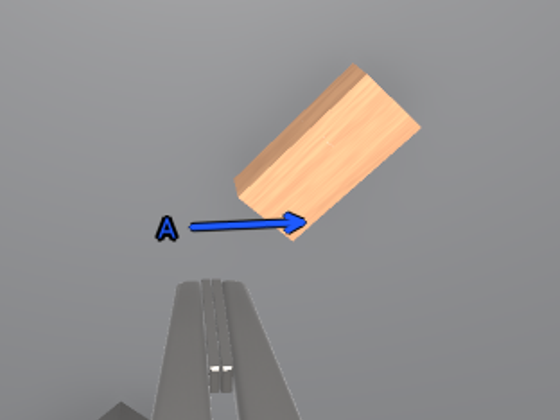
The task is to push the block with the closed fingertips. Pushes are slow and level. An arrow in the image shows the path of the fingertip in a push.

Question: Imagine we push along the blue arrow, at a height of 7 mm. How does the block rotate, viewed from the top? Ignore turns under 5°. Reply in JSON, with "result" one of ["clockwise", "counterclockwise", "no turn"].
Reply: {"result": "counterclockwise"}

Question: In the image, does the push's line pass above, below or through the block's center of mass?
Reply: Below it

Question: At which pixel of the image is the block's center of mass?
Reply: [321, 154]

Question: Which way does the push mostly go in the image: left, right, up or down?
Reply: right

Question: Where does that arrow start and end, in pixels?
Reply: From [192, 227] to [301, 222]
